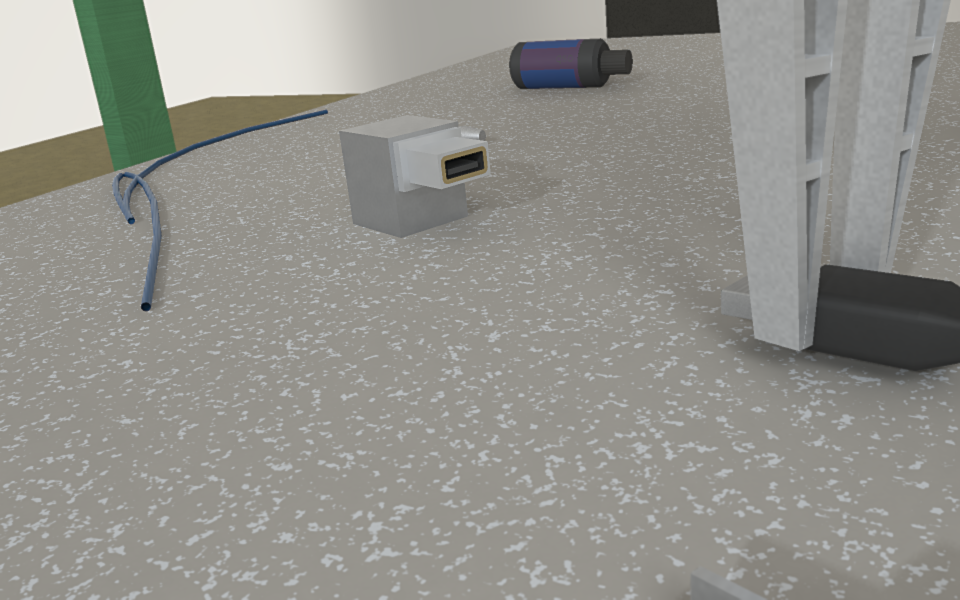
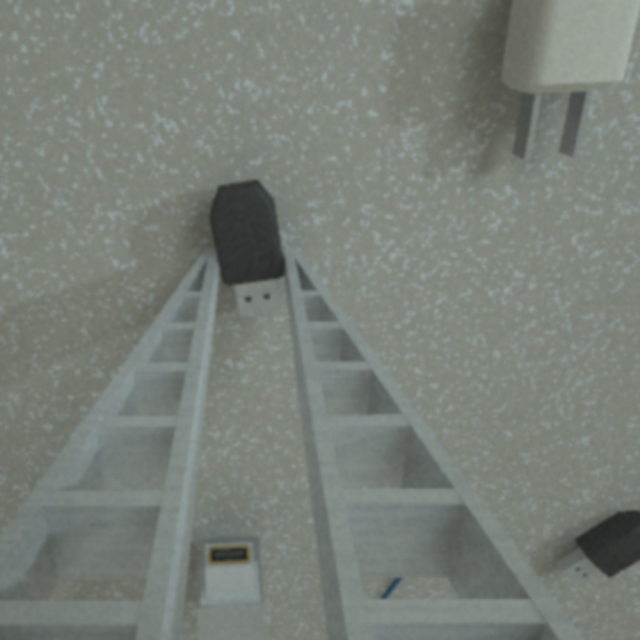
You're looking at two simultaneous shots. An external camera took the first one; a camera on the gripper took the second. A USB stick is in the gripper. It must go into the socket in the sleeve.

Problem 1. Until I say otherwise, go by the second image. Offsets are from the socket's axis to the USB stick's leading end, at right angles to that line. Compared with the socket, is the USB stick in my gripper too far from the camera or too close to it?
It's too far from the camera.
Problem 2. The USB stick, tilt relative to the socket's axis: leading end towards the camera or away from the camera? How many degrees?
away, 1°
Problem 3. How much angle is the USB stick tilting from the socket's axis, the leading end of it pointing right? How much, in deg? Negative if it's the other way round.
9
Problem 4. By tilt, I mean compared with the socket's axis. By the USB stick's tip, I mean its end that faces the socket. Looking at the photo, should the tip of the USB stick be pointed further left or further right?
It should be pointed further left.
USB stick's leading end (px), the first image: (736, 292)
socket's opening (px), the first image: (464, 164)
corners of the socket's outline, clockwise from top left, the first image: (444, 160), (482, 150), (484, 168), (446, 179)
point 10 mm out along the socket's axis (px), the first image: (490, 169)
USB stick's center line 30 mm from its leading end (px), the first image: (918, 322)
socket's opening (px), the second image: (229, 554)
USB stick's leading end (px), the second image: (260, 311)
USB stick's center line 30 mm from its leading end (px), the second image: (243, 215)
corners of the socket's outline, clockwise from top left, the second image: (210, 549), (247, 547), (247, 560), (210, 562)
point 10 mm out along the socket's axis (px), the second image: (228, 533)
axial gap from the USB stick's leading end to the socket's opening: 87.5 mm
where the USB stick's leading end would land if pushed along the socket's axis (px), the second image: (260, 525)
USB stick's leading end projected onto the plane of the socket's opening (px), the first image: (433, 216)
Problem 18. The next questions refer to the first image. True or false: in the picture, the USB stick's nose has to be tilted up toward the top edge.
True
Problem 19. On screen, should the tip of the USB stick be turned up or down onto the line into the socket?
up
